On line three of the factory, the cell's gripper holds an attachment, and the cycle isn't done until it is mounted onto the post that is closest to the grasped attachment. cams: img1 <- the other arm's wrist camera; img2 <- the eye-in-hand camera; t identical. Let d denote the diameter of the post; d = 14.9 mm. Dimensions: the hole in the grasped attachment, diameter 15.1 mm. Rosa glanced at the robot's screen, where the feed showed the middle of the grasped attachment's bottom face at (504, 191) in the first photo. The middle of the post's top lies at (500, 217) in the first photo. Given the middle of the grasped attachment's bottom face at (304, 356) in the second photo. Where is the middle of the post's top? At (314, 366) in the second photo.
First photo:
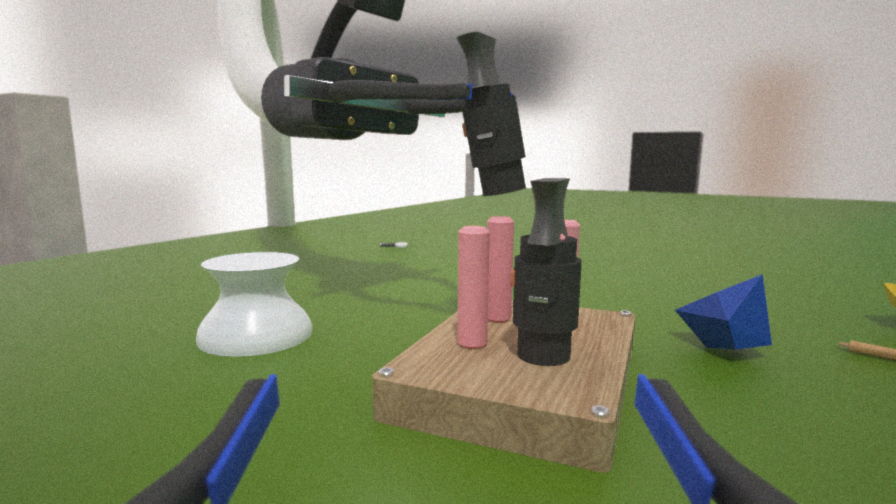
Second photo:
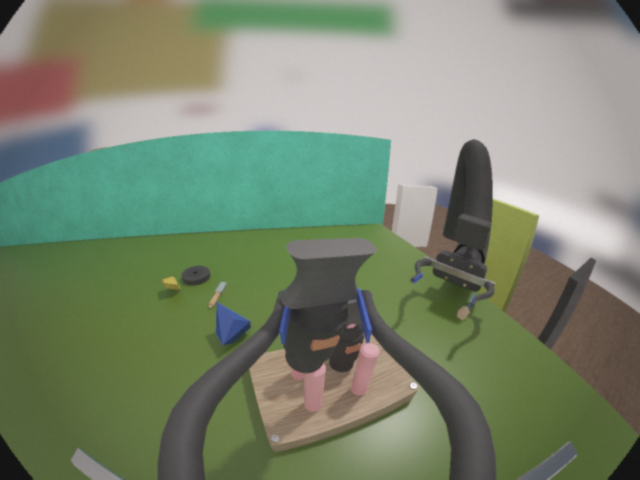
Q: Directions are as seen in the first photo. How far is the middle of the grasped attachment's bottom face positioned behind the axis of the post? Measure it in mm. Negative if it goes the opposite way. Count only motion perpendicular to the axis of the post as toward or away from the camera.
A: 7.0
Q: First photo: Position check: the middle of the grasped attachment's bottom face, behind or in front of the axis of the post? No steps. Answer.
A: behind
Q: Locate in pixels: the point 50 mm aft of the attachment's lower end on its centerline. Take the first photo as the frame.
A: (488, 101)
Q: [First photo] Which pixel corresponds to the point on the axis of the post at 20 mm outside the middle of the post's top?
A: (501, 181)
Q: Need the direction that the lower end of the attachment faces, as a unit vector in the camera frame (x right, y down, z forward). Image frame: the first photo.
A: [0.20, 0.96, 0.18]
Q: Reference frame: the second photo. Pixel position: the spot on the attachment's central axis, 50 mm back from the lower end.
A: (319, 304)
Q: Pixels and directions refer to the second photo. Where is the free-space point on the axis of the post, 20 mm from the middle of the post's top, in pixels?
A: (315, 347)
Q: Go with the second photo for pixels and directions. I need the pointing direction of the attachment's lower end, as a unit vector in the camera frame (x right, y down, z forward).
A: [-0.18, 0.86, 0.48]
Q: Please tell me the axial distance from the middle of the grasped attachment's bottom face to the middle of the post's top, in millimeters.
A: 13.7 mm
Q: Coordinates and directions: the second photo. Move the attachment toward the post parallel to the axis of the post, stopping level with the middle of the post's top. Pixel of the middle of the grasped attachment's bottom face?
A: (304, 369)
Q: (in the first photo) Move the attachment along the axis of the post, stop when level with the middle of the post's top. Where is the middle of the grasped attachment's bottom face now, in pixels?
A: (503, 216)
